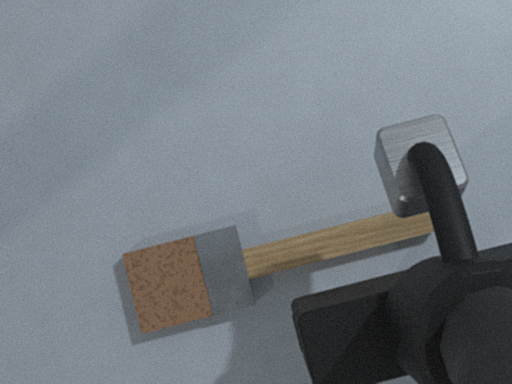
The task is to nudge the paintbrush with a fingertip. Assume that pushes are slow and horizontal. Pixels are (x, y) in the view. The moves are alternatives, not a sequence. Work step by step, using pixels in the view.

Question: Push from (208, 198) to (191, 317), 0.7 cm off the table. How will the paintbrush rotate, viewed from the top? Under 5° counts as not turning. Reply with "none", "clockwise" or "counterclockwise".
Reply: Center of mass: (251, 262)
Looking along the push, its line passes 3.2 cm right of the center of mass.
Pushing on the right turns it counterclockwise.
Answer: counterclockwise

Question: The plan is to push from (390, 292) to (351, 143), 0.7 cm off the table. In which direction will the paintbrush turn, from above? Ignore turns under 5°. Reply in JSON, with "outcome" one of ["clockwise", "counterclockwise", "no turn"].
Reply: Center of mass: (251, 262)
Looking along the push, its line passes 7.8 cm right of the center of mass.
Pushing on the right turns it counterclockwise.
Answer: {"outcome": "counterclockwise"}
